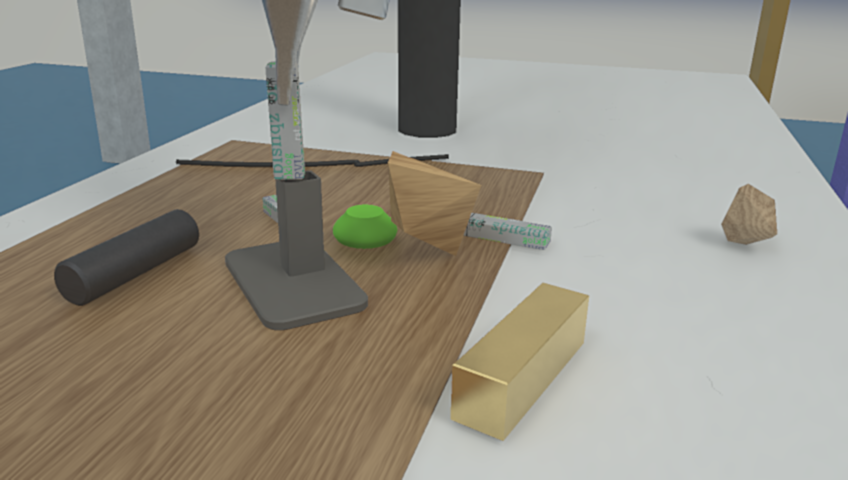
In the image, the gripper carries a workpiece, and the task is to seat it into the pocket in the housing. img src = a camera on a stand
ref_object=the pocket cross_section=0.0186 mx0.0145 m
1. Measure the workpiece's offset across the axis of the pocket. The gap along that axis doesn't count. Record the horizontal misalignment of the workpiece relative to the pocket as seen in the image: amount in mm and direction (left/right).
4 mm left
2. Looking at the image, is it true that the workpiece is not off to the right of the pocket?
Yes
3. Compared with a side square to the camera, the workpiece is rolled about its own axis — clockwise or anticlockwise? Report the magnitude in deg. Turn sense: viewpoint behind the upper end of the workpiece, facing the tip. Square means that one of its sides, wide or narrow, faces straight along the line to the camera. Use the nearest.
clockwise, 6.7 deg
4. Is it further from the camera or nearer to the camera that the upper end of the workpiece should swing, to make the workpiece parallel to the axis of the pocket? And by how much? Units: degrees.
further, 0.7 deg
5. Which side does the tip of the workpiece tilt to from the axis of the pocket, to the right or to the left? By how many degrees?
right, 0.8 deg
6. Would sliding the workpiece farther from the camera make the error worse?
No
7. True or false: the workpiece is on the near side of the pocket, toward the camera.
True
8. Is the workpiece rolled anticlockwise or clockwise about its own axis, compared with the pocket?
clockwise
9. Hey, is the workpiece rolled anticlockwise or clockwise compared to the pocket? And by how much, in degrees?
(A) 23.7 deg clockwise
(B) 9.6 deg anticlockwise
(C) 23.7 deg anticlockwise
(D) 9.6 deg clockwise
A
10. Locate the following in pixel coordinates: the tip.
[289, 176]
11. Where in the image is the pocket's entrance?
[297, 177]
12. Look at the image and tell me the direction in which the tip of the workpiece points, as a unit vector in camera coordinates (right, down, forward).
[0.00, 0.92, 0.40]
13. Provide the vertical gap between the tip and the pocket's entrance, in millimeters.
2 mm
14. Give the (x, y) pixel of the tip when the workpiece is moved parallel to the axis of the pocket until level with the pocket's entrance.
[290, 180]
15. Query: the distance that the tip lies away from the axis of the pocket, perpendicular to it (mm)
6 mm
